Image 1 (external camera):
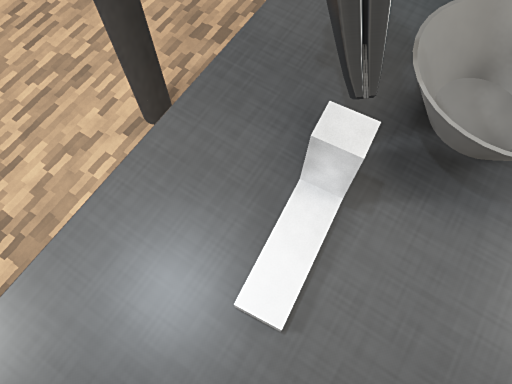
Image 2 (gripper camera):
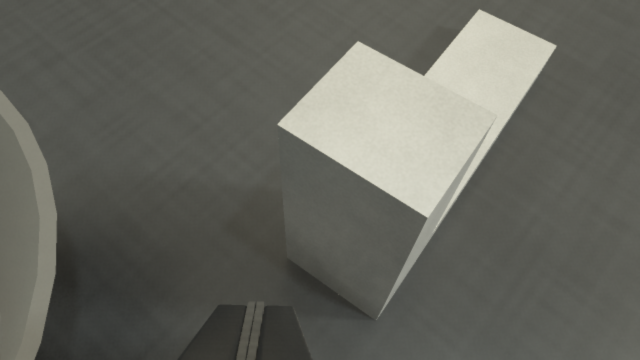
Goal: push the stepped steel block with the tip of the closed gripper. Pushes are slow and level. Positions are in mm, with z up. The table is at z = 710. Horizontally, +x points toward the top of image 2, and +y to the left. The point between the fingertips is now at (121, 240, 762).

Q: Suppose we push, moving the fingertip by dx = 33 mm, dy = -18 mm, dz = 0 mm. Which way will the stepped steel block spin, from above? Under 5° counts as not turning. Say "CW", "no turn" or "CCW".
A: no turn
